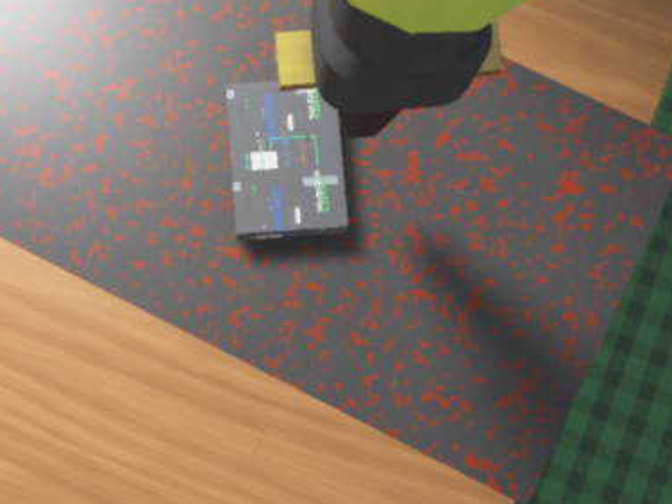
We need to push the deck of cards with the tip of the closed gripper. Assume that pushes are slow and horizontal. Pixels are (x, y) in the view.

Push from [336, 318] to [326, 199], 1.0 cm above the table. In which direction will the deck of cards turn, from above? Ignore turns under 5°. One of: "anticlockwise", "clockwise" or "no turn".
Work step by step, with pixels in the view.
In the view, it goes mostly up.
The center of mass is at [285, 158].
The push's line passes right of the center of mass.
Pushing up, right of the center of mass, turns it counterclockwise.
Answer: anticlockwise
